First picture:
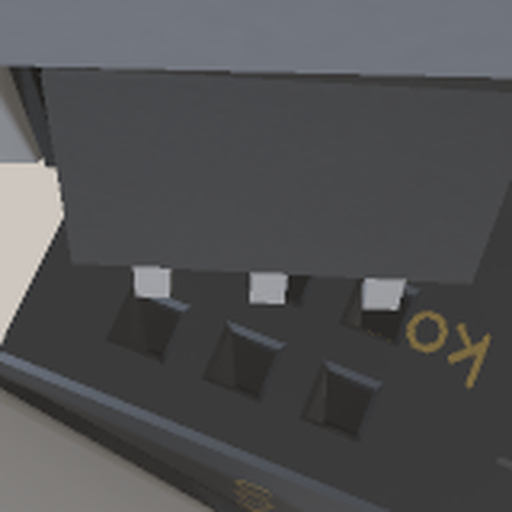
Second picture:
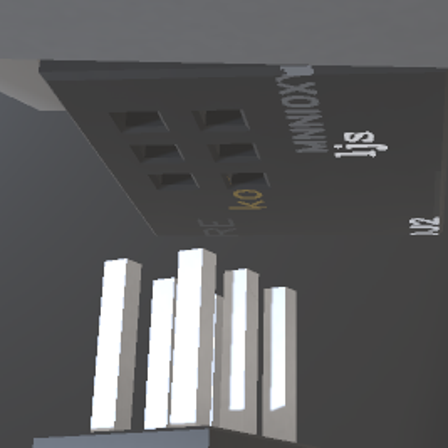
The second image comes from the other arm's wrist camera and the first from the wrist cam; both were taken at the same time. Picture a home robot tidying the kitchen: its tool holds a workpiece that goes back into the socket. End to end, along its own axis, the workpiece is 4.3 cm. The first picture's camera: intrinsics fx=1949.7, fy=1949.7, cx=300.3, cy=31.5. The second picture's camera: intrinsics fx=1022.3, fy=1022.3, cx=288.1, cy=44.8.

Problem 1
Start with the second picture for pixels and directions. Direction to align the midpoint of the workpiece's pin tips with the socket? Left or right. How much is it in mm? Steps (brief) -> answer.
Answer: Tip at (205, 277), socket at (196, 153)
Gap along the axis ≈ 12.9 mm
Pushed straight in, it lands at (214, 153)
Its miss has a component of 18.1 px right
Scale that way ≈ 9.75 px/mm
Offset = 18.1 / 9.75 = 1.9 mm
Final answer: Left, 1.9 mm
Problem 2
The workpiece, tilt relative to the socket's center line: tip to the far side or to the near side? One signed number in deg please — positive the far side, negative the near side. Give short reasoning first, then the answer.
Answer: If it were straight, the workpiece would be seen about 75° from end-on
It's seen about 76° from end-on
Its tail end leans 76 - 75 = 1° to the far side, so its tip points to the near side
Final answer: -1
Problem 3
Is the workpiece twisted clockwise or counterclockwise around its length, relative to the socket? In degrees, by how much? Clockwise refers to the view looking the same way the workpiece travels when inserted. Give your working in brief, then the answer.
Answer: Across its tip, its midline runs from (160, 282) to (252, 271)
Matched to the socket, that would run from (152, 278) to (258, 275)
So it's rolled about 20° counterclockwise
Final answer: Counterclockwise, 20 degrees
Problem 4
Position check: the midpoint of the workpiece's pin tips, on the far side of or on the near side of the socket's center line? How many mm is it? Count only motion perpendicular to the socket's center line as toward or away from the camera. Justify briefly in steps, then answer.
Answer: The second picture: tip at (205, 277), socket at (196, 153)
The first picture: tip at (270, 233), socket at (264, 315)
Let g be the gap along the axis, d the offset away from the second picture's camera, and s the offset to the right in the second picture
s ≈ 1.9 mm
In the second picture it looks 11.8 mm out along the axis: 0.93 g + 0.38 d = 11.8
In the first picture it looks 0.7 mm across the axis (right is positive): 0.79 d + 0.61 s = 0.7
Solving: g = 12.9 mm, d = -0.6 mm
Final answer: Near side, 0.6 mm
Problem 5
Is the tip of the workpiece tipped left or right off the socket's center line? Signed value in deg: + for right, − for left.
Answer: -2
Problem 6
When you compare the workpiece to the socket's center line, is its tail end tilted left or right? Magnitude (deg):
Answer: Right, 2 degrees
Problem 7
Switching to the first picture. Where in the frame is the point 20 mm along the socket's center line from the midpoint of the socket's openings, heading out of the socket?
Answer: (259, 222)
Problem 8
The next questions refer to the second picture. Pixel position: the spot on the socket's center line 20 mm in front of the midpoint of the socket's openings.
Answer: (180, 352)
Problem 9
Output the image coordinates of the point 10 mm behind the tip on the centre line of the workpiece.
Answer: (201, 385)
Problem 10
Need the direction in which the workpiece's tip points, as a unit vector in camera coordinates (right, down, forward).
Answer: [0.00, -0.90, 0.44]
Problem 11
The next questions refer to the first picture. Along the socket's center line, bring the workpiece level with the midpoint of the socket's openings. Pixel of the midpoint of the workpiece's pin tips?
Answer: (272, 292)
